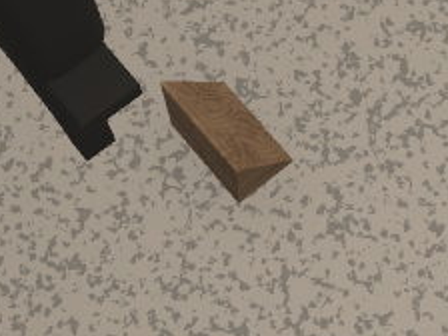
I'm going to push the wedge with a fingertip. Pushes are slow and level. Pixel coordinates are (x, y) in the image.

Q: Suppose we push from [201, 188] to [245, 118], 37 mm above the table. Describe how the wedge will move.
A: It slides, and turns counterclockwise by about 40° (seen from above).
